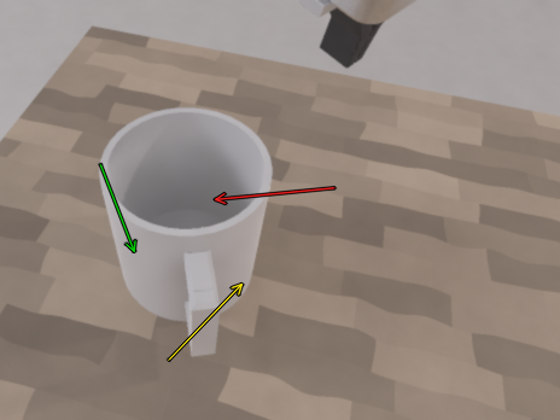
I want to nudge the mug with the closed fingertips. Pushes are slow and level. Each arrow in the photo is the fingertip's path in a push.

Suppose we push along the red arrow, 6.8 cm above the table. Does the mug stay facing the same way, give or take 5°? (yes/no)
yes
